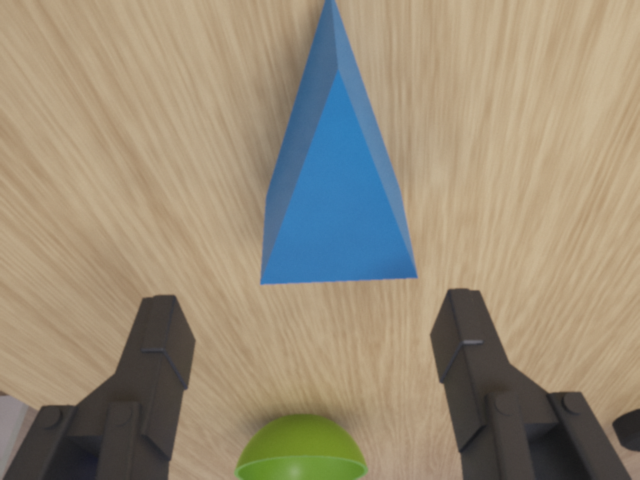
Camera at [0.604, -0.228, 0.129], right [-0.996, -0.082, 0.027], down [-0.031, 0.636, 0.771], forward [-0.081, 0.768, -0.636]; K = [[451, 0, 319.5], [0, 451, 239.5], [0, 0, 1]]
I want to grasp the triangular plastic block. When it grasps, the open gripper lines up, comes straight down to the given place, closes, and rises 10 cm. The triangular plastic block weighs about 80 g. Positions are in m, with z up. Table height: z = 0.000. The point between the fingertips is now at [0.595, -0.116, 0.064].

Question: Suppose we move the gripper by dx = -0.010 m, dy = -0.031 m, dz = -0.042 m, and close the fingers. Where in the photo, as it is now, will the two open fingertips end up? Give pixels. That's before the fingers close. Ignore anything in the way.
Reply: [229, 138] and [471, 134]

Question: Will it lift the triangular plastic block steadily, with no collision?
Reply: Yes.

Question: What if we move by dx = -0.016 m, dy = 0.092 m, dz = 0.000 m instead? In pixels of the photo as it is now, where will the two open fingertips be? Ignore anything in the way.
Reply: [253, 423] and [414, 419]

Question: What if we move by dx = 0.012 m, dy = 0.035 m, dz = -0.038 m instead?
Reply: [185, 278] and [365, 274]
